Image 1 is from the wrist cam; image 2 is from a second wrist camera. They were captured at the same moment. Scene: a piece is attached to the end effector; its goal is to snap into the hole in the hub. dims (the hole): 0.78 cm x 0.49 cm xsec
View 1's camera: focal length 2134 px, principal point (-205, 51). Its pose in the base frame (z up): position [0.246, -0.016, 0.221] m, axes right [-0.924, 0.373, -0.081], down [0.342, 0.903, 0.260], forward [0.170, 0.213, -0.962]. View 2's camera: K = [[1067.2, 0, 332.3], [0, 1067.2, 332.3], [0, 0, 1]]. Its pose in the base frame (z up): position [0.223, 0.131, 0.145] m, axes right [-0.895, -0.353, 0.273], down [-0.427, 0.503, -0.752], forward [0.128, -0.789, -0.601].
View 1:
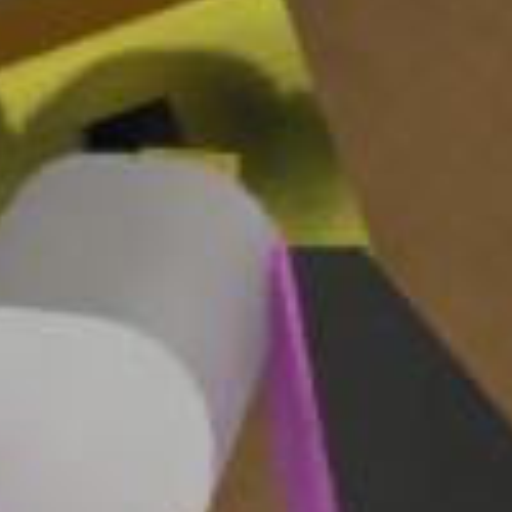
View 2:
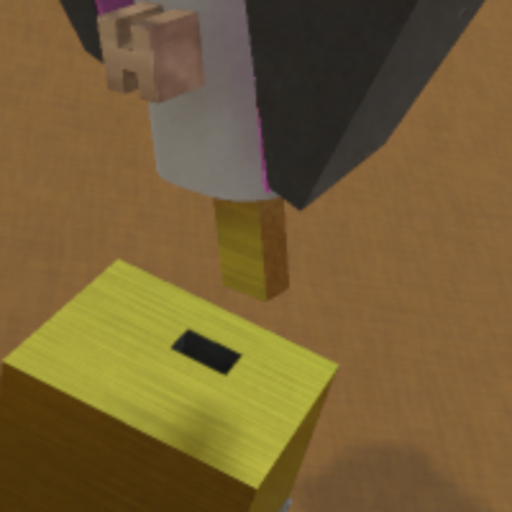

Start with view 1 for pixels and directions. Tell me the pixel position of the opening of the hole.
(130, 139)

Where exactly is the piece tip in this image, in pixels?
(191, 174)

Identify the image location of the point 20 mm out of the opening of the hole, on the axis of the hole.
(151, 226)

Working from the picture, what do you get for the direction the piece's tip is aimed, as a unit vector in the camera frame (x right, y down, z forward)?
[0.37, -0.36, 0.85]

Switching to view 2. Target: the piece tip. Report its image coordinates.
(255, 287)

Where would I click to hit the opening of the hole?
(206, 351)

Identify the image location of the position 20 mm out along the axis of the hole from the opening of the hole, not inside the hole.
(243, 217)

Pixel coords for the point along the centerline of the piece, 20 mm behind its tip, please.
(242, 120)

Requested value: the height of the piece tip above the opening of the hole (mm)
12.1 mm

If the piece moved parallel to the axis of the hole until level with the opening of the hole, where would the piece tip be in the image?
(232, 365)

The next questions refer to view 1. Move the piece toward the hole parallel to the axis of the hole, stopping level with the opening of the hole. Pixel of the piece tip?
(176, 125)

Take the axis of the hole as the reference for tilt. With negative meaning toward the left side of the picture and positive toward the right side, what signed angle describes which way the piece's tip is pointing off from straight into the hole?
+19°

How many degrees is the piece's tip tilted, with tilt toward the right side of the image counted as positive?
19°

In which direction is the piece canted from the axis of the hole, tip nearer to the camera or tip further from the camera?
Nearer

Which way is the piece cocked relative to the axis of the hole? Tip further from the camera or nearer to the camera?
Nearer

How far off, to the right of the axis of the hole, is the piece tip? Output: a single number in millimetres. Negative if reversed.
3.7

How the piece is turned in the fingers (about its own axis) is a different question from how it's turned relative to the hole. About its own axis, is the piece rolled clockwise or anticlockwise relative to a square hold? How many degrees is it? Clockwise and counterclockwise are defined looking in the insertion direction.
Anticlockwise, 2°

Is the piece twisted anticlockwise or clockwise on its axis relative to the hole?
Clockwise

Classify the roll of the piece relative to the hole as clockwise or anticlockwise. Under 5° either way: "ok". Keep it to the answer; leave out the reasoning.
Clockwise

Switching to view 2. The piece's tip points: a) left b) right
b

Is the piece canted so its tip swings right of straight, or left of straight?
Right
